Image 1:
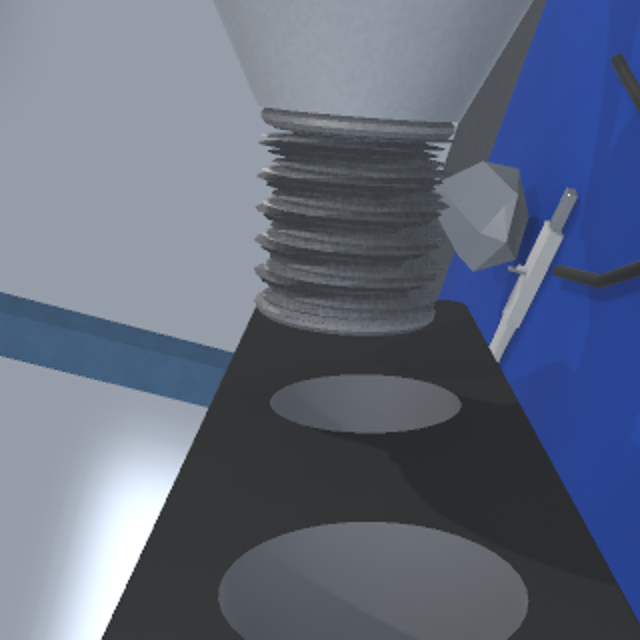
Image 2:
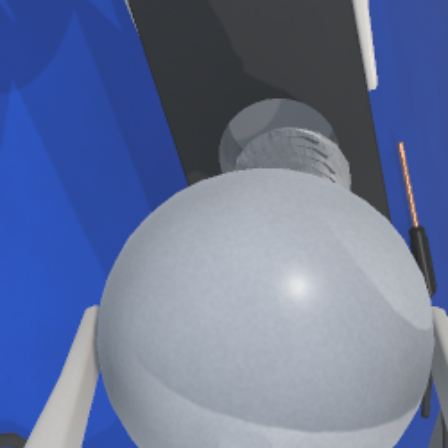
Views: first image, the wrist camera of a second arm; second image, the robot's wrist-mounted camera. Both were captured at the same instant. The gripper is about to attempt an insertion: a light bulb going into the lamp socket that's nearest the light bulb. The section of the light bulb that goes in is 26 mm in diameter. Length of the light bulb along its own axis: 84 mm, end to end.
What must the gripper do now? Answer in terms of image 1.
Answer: Tilt the light bulb's rear end 4° to the left, pivoting on its leading end. Move the light bulb 3 mm to the right and 1 mm toward the viewer. Then slide it straight in.
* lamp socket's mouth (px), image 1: (365, 401)
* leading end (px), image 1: (345, 313)
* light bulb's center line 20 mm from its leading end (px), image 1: (355, 162)
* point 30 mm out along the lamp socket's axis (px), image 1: (368, 183)
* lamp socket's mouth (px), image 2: (279, 157)
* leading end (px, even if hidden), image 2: (292, 180)
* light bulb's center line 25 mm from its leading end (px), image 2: (282, 236)
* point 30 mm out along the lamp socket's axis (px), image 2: (275, 219)
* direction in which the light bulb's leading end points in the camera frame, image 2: [0.10, -0.57, 0.82]
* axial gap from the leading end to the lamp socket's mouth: 13 mm
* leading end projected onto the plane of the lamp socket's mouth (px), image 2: (292, 156)
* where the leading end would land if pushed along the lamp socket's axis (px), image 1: (344, 399)
